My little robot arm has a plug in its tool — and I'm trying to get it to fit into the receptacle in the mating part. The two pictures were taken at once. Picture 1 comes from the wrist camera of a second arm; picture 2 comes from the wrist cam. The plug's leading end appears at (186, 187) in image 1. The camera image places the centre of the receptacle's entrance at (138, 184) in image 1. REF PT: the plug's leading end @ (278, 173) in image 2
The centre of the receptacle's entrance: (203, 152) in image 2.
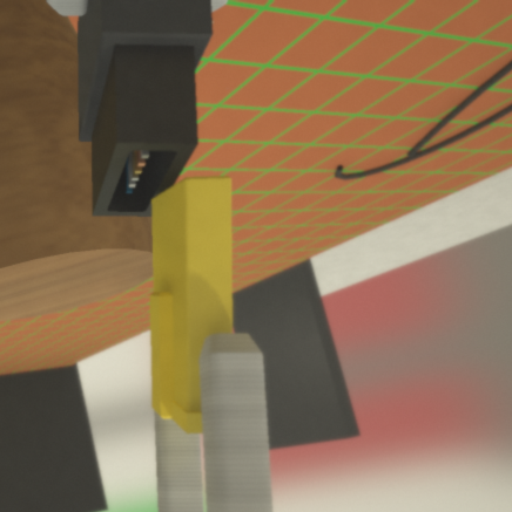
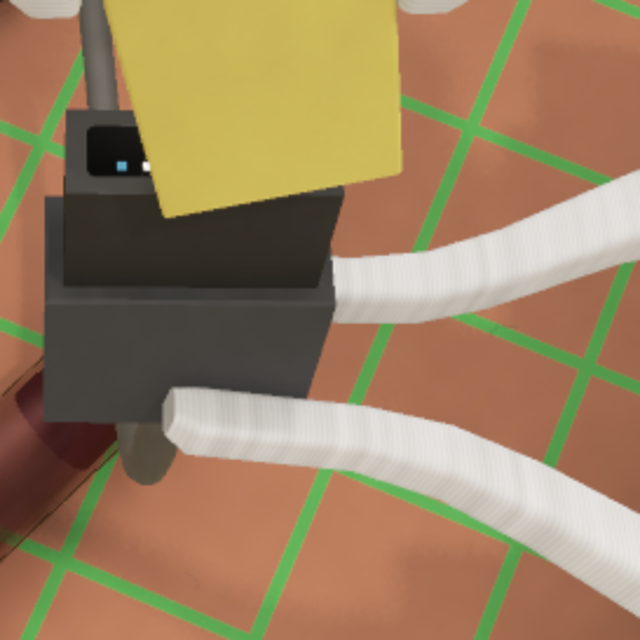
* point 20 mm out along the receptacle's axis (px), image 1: (143, 358)
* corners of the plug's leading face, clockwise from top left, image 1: (150, 197), (184, 176), (232, 174), (189, 196)
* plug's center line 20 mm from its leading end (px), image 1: (189, 374)
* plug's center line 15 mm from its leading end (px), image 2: (253, 15)
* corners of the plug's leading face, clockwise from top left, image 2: (160, 171), (395, 124), (402, 176), (163, 221)
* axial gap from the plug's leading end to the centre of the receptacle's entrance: 2.4 mm
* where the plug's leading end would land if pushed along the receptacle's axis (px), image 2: (273, 196)
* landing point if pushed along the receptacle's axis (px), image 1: (186, 166)
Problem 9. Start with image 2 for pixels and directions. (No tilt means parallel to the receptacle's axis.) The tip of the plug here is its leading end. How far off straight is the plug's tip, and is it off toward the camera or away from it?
6°, away from the camera
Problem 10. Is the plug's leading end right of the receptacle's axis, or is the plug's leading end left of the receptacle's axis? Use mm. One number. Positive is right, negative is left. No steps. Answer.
5.7
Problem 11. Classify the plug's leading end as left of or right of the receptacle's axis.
right
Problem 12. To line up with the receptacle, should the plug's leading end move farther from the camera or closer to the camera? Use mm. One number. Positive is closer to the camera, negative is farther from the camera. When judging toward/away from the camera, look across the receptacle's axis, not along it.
-3.1
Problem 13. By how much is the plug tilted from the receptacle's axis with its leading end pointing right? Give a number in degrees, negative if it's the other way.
14
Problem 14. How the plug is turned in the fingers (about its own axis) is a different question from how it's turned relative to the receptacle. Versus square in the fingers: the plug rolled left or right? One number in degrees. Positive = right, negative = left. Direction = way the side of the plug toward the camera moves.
0
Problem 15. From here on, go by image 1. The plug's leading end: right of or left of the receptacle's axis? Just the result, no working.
right
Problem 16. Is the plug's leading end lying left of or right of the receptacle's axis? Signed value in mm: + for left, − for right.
-5.2
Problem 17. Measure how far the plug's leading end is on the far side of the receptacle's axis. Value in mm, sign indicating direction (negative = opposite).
-3.9
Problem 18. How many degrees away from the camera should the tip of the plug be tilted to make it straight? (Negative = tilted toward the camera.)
15°
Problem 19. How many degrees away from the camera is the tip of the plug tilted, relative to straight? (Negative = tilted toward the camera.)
-15°
